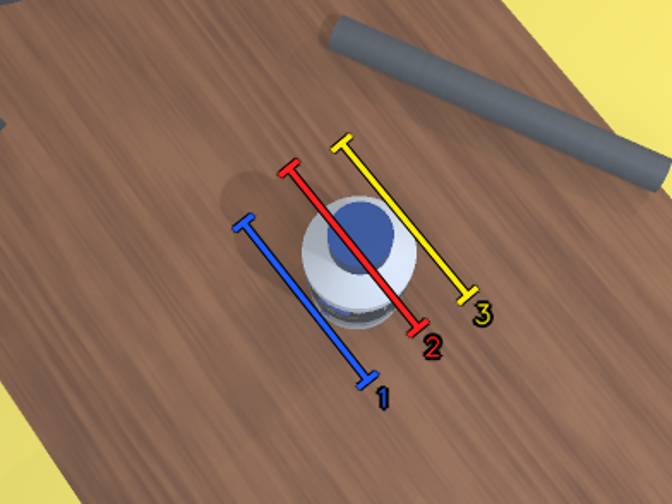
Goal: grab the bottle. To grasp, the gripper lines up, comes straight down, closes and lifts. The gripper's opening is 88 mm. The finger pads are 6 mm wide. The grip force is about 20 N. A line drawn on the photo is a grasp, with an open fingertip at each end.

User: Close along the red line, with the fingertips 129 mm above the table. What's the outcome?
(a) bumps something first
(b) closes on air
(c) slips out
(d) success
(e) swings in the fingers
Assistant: d
